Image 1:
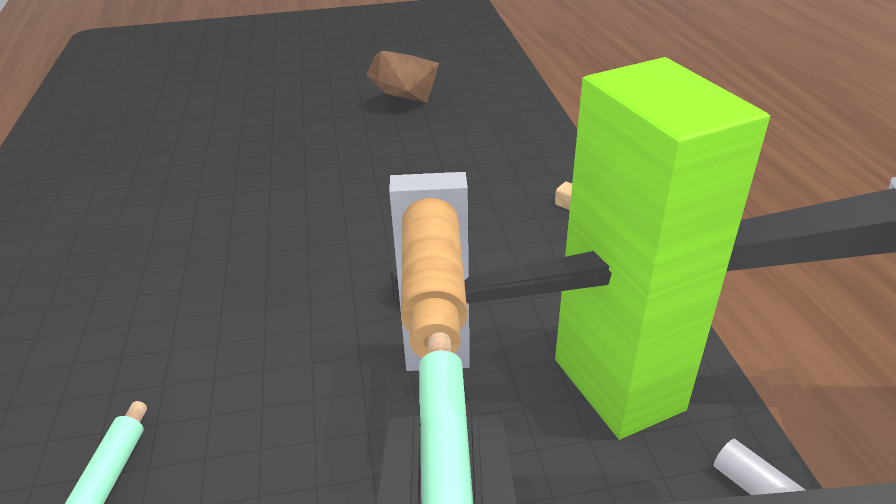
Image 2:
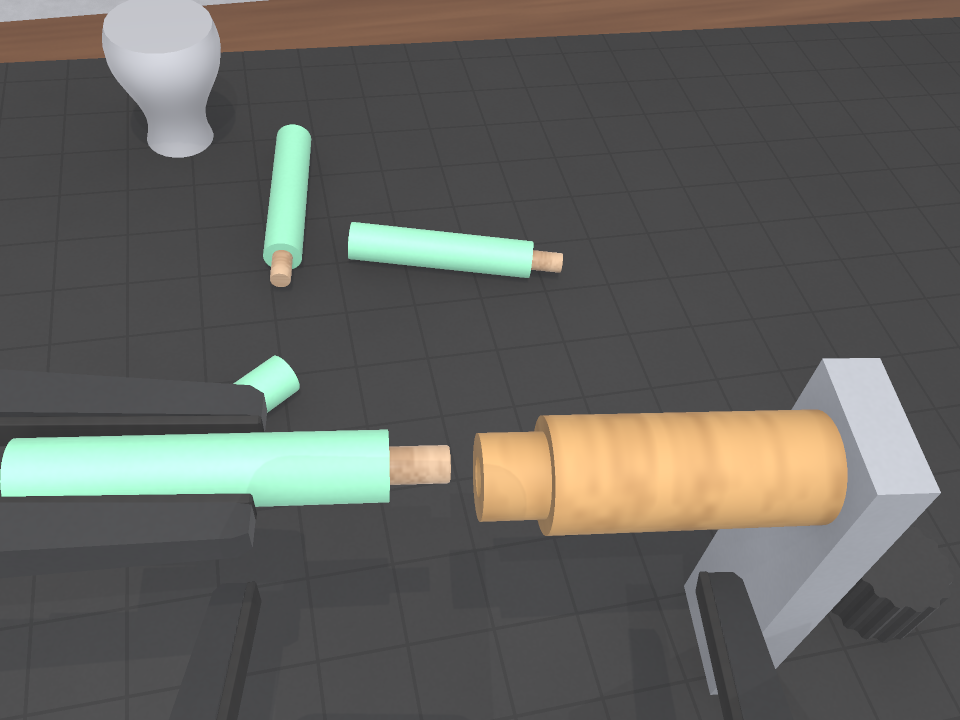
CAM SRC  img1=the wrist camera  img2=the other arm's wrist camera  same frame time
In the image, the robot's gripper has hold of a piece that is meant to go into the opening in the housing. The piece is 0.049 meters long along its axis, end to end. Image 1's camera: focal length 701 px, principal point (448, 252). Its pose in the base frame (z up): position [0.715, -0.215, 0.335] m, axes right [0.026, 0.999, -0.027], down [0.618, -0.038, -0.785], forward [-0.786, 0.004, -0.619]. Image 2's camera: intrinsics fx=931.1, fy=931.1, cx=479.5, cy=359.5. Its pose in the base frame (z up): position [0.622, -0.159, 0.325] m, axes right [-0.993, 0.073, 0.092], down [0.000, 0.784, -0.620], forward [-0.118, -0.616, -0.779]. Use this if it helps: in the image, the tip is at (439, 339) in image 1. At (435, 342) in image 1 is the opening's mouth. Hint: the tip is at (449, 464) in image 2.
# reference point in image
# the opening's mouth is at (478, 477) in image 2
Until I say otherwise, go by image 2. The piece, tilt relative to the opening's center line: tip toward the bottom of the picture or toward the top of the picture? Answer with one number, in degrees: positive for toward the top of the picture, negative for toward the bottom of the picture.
0.0

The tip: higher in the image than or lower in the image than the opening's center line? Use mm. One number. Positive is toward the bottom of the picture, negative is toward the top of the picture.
-2

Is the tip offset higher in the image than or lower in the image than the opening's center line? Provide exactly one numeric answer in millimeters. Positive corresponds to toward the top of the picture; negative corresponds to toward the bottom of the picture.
2

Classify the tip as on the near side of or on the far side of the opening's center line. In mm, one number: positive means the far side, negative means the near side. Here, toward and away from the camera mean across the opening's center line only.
-4

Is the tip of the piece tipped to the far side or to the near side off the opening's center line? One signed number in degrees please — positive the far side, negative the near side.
0.0
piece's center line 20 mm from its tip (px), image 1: (443, 418)
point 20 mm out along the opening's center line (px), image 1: (438, 417)
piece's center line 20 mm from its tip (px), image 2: (276, 468)
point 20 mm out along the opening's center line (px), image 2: (313, 482)
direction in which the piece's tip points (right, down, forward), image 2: [0.99, -0.01, 0.13]
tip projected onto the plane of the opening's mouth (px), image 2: (482, 463)
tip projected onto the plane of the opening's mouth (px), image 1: (438, 326)

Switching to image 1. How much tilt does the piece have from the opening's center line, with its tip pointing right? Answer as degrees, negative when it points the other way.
0.0
